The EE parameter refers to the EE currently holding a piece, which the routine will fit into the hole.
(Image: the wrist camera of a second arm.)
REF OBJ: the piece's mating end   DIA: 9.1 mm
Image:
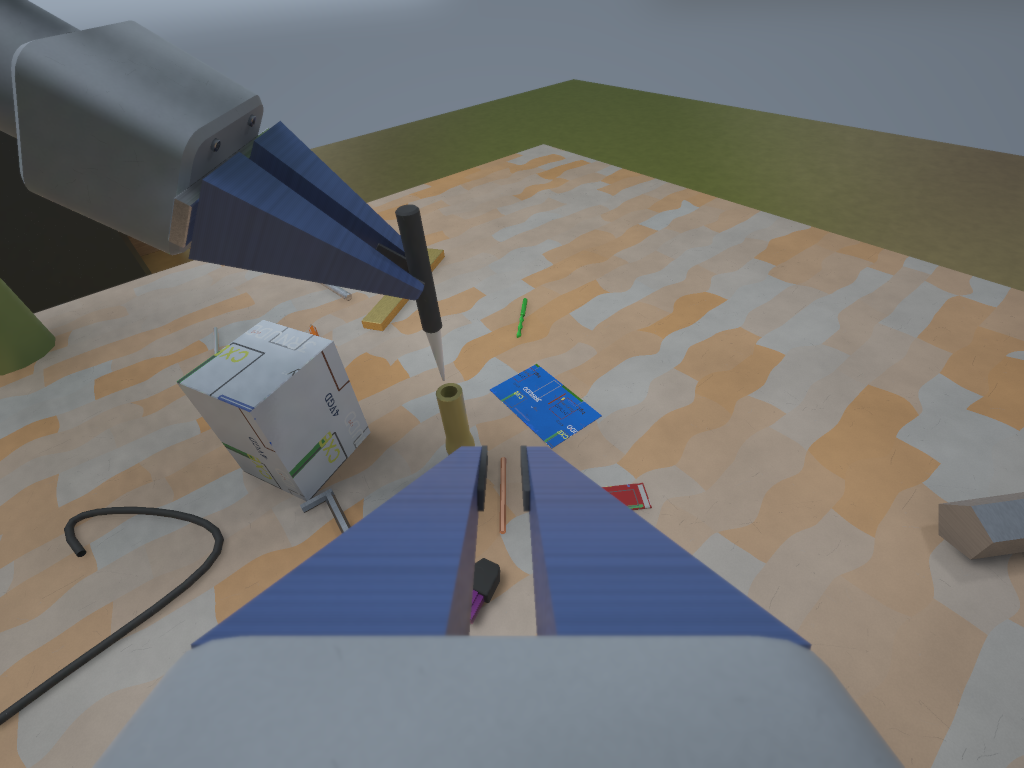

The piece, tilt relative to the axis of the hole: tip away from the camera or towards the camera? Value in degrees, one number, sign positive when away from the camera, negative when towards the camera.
0
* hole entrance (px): (448, 391)
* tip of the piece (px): (443, 380)
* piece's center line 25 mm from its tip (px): (437, 348)
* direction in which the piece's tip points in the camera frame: [0.07, 0.72, 0.69]
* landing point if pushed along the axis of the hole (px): (446, 392)
